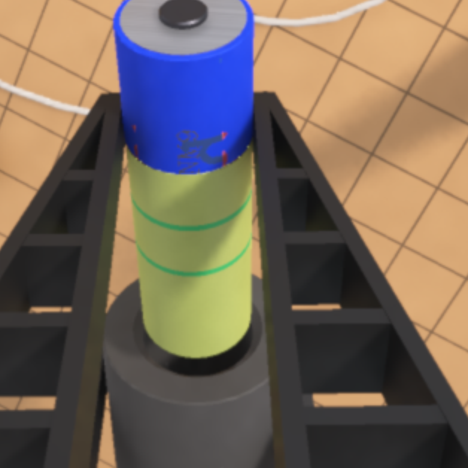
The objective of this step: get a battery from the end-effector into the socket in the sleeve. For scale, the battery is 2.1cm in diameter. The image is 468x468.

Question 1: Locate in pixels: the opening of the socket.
(197, 326)
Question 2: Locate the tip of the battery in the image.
(197, 314)
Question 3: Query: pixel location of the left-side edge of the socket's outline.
(142, 328)
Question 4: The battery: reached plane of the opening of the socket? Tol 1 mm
no
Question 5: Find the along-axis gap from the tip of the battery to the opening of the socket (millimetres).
12.4
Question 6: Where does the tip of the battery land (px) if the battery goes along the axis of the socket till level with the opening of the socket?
(198, 357)
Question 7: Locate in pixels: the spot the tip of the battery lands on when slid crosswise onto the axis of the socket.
(196, 283)
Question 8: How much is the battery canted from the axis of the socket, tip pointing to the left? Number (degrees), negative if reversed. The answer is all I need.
-1
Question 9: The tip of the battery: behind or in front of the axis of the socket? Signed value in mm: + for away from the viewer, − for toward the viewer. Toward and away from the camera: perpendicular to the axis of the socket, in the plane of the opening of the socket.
-8.3
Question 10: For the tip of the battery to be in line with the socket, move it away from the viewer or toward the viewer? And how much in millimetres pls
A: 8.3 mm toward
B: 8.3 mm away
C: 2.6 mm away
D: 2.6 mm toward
B
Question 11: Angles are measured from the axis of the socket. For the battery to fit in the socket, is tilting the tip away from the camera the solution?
No
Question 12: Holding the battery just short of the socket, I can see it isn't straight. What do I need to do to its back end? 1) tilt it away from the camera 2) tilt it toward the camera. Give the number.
1
